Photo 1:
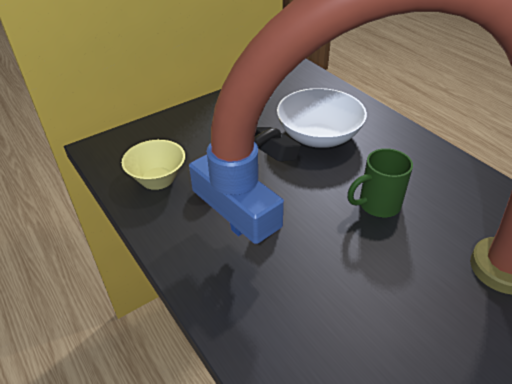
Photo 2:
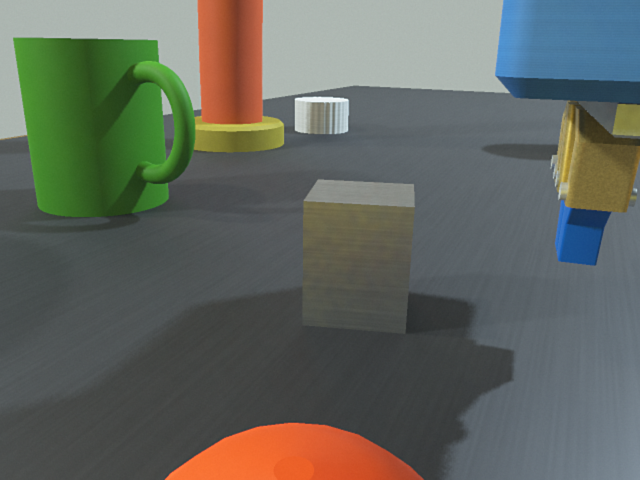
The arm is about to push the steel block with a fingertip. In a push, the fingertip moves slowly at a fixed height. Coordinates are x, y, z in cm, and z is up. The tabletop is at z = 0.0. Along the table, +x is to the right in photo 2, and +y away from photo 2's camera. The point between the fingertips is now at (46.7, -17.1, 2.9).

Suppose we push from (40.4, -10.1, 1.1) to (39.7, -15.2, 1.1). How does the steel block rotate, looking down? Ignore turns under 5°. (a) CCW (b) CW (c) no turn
a
